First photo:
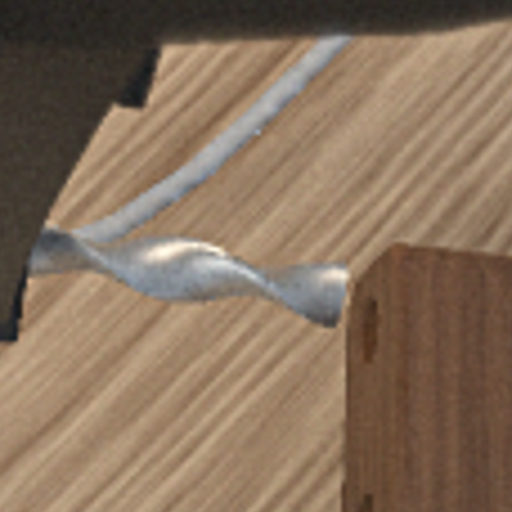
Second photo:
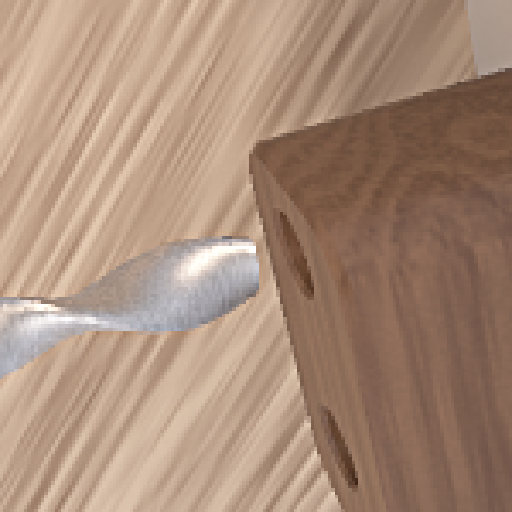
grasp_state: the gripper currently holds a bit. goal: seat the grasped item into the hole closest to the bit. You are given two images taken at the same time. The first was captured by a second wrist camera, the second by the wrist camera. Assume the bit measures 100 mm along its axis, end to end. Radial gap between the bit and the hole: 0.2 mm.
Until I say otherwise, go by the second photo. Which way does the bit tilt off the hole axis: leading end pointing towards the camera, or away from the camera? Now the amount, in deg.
Away, 5°

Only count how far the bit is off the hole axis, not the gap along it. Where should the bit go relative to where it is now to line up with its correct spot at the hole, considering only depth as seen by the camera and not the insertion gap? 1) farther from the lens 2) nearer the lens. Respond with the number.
1
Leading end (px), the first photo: [340, 296]
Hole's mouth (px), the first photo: [367, 330]
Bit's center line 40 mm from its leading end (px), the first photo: [69, 253]
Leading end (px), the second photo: [251, 266]
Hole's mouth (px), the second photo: [292, 252]
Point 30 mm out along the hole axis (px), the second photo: [35, 322]
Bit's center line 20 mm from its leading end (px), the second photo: [74, 315]
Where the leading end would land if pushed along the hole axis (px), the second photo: [304, 251]
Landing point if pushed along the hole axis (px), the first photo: [377, 300]
